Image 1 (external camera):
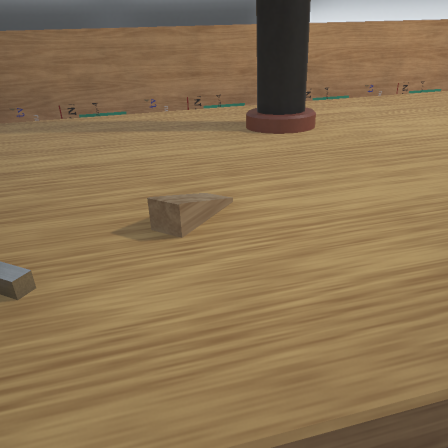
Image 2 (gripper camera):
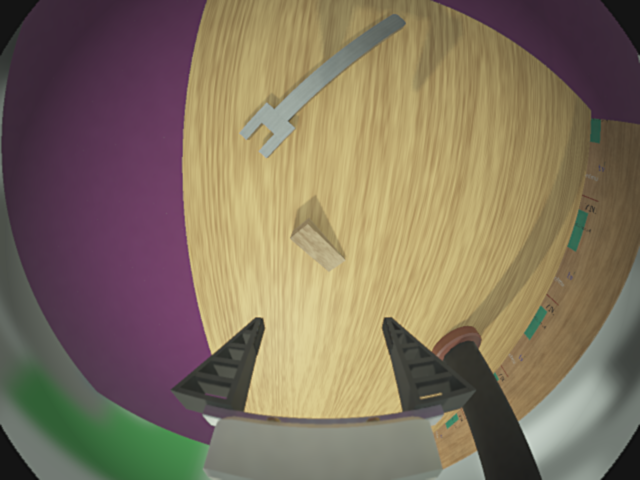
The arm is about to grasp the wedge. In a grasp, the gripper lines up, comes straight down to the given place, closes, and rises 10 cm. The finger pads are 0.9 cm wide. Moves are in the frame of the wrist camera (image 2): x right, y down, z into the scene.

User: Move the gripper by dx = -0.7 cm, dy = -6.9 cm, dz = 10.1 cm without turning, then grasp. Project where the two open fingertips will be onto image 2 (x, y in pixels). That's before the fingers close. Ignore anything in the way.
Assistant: (280, 218) and (348, 218)

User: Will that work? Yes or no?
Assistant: No
